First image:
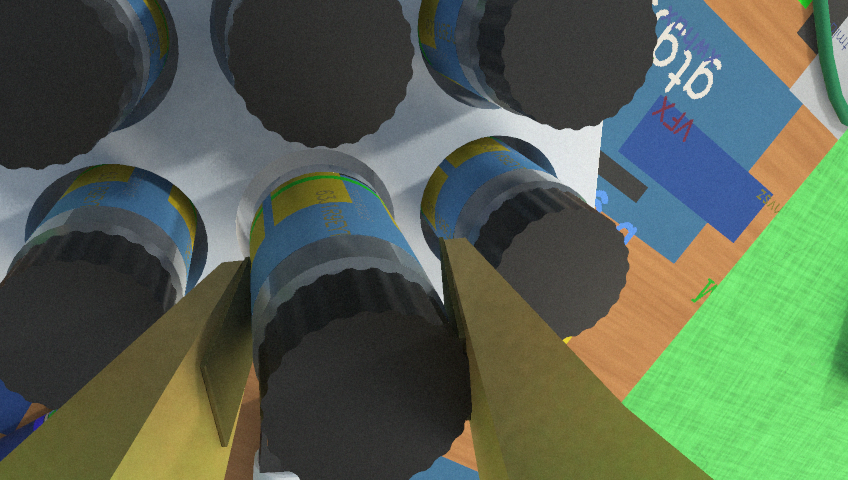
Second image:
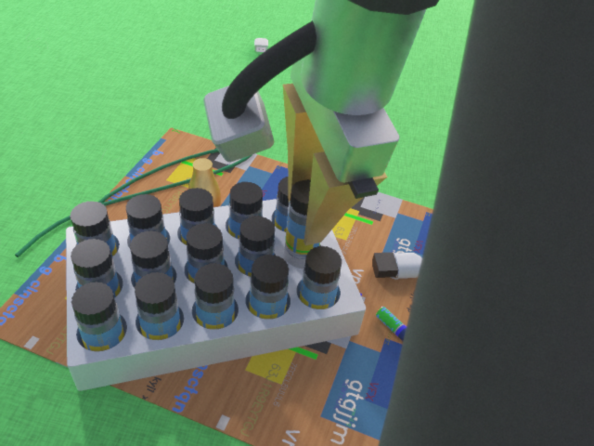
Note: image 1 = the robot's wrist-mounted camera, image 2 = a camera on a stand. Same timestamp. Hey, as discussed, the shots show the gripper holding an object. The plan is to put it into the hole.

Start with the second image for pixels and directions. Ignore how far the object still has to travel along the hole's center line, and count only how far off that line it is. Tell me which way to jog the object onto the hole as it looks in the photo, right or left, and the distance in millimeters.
Right, 2.2 millimeters

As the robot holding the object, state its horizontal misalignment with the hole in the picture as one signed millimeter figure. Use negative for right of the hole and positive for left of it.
+2.2 mm

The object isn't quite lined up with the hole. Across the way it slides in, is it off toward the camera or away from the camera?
toward

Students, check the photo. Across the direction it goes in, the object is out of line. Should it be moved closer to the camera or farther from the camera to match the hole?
Farther

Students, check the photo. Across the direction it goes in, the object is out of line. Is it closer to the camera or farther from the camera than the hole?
Closer
